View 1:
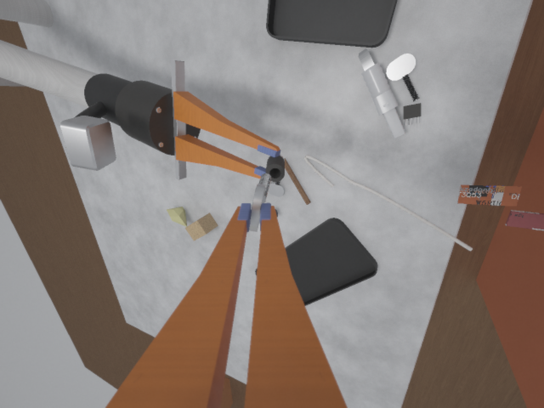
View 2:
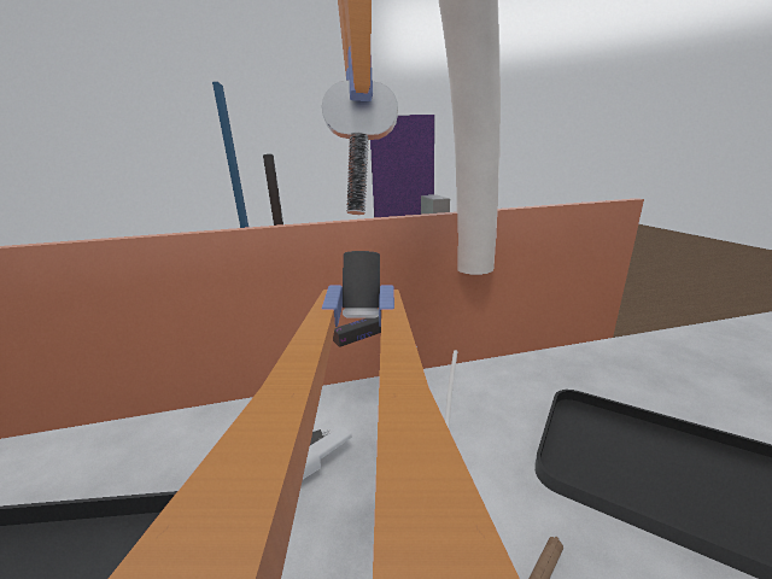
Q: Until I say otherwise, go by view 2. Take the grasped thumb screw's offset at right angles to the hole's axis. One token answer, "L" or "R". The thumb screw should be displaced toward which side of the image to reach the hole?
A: R

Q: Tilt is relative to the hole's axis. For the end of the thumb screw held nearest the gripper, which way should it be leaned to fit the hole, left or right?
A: left

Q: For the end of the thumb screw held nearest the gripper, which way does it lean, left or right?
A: right

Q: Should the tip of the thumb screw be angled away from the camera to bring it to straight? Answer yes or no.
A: no

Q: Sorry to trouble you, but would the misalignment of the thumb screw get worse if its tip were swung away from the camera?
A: Yes

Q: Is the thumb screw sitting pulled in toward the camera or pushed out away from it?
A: Pulled in toward the camera, 6.5 mm.

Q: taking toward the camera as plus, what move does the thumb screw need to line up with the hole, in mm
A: -6.5 mm
